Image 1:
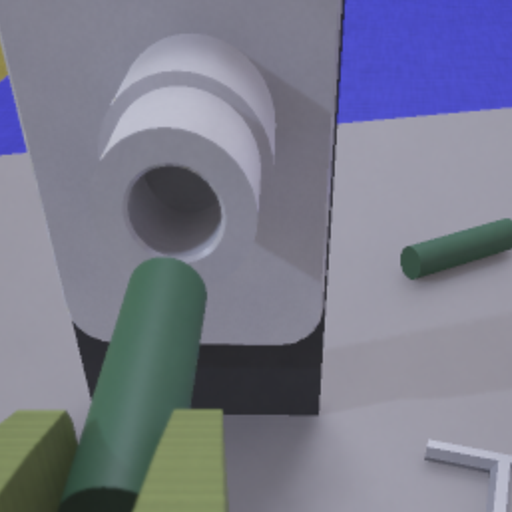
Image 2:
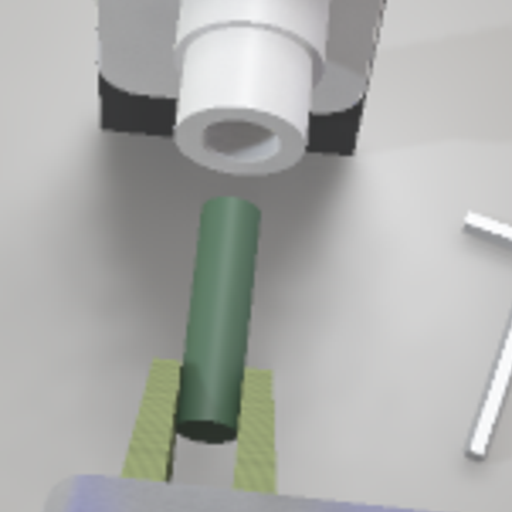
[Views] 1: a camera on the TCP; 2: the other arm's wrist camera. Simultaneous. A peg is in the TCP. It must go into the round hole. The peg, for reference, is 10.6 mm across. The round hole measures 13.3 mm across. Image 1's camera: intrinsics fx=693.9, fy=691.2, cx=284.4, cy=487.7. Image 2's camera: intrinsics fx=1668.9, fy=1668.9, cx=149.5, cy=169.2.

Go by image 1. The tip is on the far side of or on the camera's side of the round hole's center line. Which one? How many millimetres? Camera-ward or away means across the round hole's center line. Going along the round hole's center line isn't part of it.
Far side, 5 mm

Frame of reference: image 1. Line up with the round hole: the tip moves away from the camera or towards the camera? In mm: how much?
Towards, 5 mm

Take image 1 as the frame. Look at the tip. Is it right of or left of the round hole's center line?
Right

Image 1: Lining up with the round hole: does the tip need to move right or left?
Left

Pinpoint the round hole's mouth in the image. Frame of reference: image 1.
(174, 215)

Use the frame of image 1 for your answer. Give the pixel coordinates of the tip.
(167, 293)

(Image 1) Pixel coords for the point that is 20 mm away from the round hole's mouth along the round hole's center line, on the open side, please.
(155, 289)

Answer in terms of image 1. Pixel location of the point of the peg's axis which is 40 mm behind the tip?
(117, 511)

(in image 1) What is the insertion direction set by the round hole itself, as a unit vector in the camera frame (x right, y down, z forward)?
[0.00, -0.72, 0.69]

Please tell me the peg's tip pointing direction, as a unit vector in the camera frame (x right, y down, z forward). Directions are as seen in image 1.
[0.00, -0.72, 0.69]

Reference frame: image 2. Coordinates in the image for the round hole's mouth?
(239, 141)

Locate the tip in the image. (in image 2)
(231, 211)

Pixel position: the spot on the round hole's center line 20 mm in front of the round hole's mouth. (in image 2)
(228, 240)

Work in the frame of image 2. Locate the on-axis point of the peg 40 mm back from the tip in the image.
(207, 421)

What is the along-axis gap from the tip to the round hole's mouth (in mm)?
11 mm

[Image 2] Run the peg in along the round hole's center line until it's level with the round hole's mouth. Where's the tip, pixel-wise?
(237, 157)

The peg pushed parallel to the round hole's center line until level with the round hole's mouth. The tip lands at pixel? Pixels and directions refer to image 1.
(177, 253)
